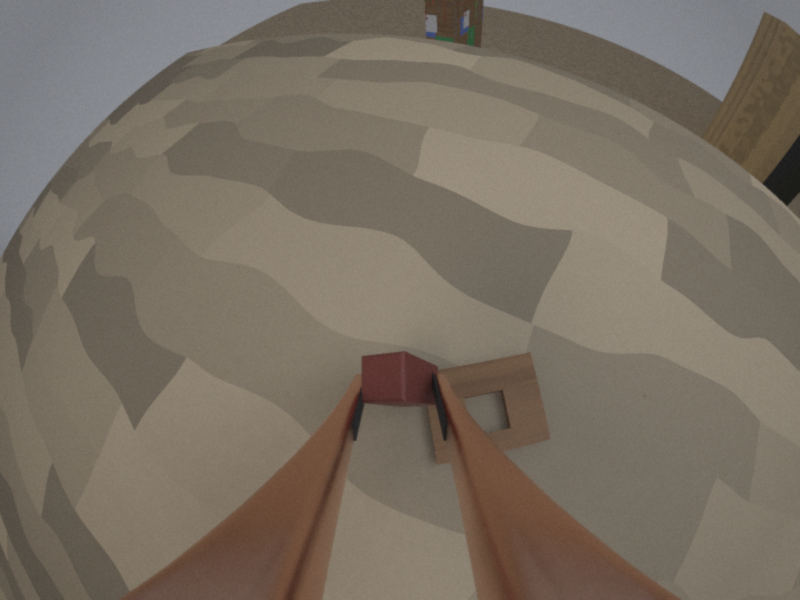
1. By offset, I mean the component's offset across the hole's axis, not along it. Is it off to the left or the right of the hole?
left
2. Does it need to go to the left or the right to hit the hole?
right
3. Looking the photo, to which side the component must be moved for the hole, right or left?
Right
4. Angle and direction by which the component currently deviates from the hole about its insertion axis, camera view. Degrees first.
8° clockwise
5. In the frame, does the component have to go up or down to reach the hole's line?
It has to go down in the frame.
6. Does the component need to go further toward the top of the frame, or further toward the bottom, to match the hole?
Further toward the bottom
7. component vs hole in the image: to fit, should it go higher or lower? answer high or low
low
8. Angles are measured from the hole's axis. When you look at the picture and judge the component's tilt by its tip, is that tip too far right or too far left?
The tip is too far right.
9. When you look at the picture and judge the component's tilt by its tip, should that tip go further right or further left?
The tip should go further left.
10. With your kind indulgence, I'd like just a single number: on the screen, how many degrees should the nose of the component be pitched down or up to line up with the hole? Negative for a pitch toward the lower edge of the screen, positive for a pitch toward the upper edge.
-4°
